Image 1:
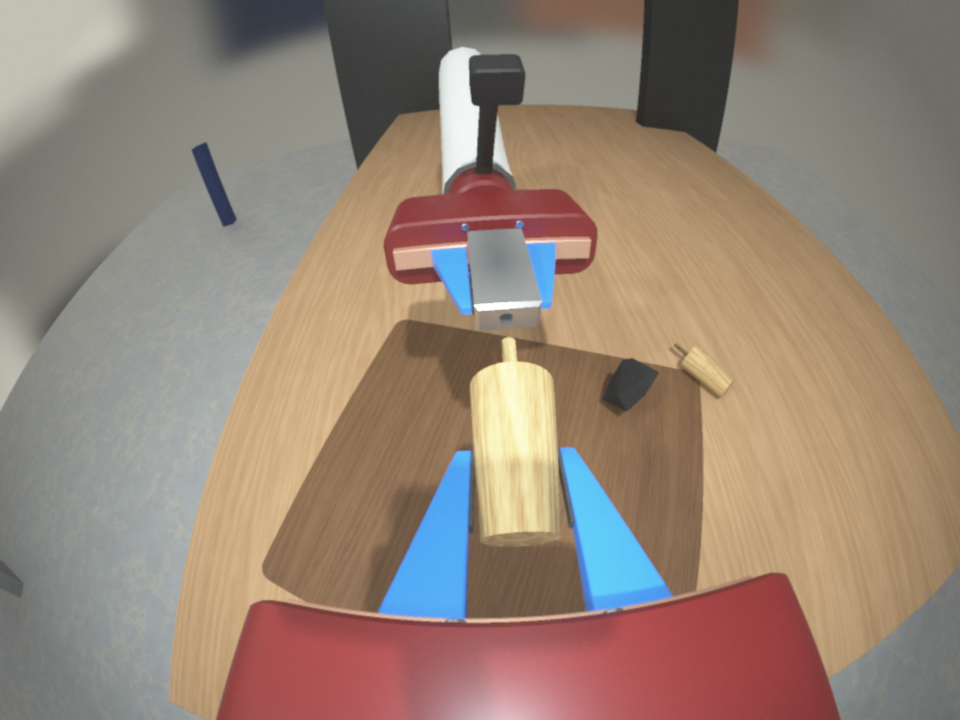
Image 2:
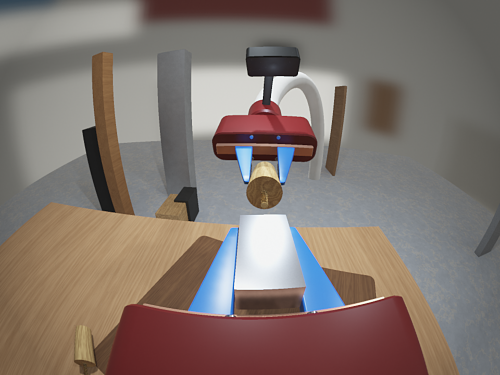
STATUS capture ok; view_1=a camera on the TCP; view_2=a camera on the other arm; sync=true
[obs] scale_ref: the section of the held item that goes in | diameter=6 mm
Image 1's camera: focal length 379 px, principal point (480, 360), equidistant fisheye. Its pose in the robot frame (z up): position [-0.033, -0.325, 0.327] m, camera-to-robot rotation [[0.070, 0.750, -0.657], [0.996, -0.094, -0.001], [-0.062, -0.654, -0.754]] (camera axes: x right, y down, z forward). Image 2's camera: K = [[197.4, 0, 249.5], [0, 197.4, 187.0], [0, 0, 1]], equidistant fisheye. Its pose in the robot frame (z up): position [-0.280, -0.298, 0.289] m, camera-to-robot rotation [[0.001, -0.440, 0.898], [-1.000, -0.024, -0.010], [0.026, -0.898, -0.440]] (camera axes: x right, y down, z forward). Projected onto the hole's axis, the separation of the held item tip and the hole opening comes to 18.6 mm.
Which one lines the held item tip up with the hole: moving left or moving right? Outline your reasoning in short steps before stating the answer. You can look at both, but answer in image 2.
Tip at (264, 205), hole at (263, 224)
Gap along the axis ≈ 18.6 mm
Pushed straight in, it lands at (266, 218)
Its miss has a component of 2.9 px right
Scale that way ≈ 1.39 px/mm
Offset = 2.9 / 1.39 = 2.1 mm
=> left
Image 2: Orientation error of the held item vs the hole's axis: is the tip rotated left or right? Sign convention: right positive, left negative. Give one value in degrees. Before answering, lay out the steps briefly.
Tip at (264, 205)
50 mm back along its center line: (264, 182)
If it were straight, that would be at (261, 182)
The difference has a component of 3.2 px right
At about 0.97 px/mm, that's 3.2 / 0.97 = 3.3 mm
Its tail end leans asin(3.3 / 50) = 4° that way, so its tip points left
=> -4
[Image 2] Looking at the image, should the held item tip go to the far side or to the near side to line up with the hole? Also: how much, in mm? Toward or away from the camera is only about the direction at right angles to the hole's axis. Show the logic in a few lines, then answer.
Image 2: tip at (264, 205), hole at (263, 224)
Image 1: tip at (508, 341), hole at (506, 319)
Let g be the gap along the axis, d the offset away from image 2's camera, and s the offset to the right in image 2
s ≈ 2.1 mm
In image 2 it looks 14.5 mm out along the axis: 0.56 g - 0.83 d + 0.01 s = 14.5
In image 1 it looks 9.8 mm out along the axis: 0.72 g + 0.67 d - 0.19 s = 9.8
Solving: g = 18.7 mm, d = -4.8 mm
=> 4.8 mm to the far side
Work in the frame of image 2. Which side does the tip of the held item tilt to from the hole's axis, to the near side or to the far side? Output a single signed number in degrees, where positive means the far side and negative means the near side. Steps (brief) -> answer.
Tip at (264, 205)
50 mm back along its center line: (264, 182)
If it were straight, that would be at (261, 182)
The difference has a component of 0.6 px to the far side
At about 0.9 px/mm, that's 0.6 / 0.9 = 0.7 mm
Its tail end leans asin(0.7 / 50) = 1° that way, so its tip points to the near side
=> -1
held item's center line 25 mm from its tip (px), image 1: (511, 389)
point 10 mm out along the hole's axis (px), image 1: (509, 334)
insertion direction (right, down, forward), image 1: [-0.07, -0.78, 0.62]
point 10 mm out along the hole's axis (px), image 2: (263, 216)
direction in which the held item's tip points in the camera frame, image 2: [-0.07, 0.39, -0.92]
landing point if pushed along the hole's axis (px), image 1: (503, 311)
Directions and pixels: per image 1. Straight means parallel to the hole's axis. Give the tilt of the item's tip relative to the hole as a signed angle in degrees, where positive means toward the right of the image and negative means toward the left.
+4°
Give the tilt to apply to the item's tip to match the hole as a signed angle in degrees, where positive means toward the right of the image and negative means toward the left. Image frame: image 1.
-4°
